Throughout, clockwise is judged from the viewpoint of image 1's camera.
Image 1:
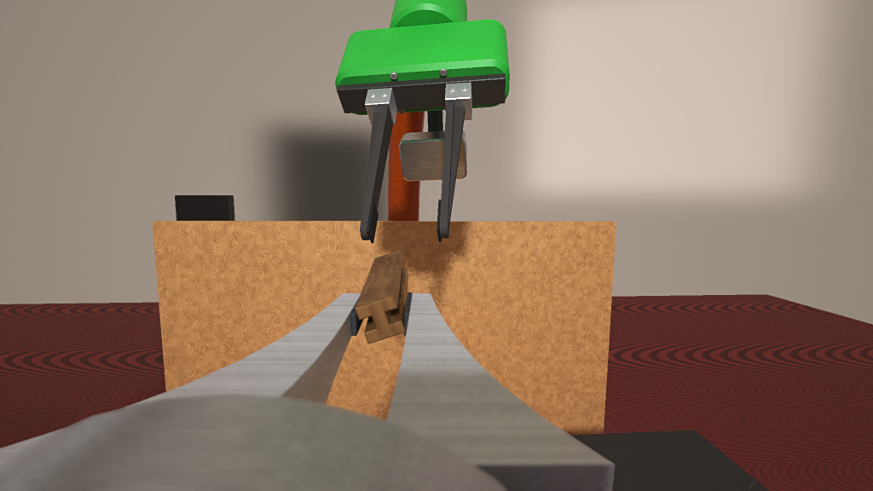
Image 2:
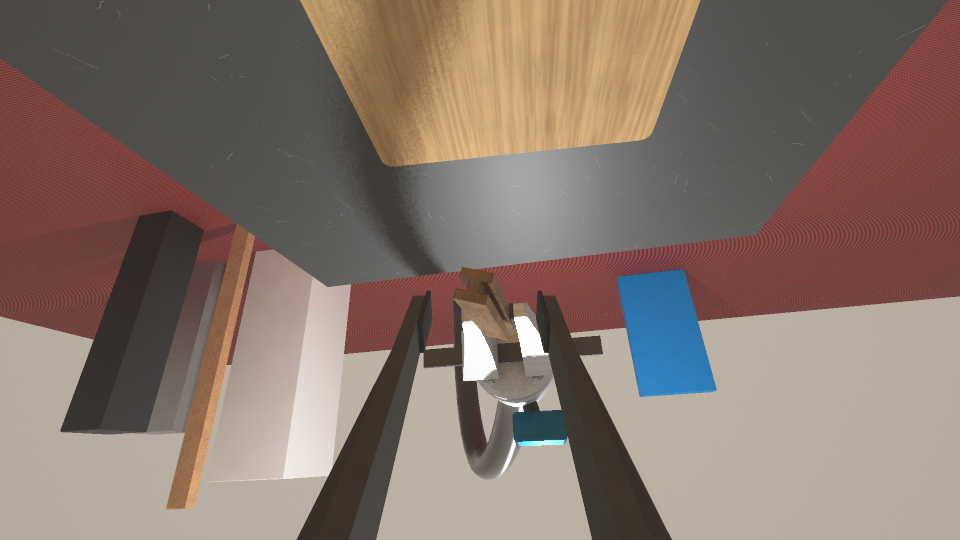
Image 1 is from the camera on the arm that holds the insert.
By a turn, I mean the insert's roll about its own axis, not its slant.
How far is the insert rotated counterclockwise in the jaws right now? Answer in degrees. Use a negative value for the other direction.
18

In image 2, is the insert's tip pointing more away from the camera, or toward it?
Toward
